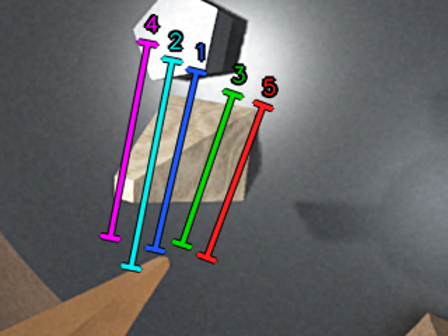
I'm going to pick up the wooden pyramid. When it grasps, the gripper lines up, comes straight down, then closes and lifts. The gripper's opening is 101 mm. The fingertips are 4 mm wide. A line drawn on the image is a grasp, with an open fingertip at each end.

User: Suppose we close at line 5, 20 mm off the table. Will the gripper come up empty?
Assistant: Yes
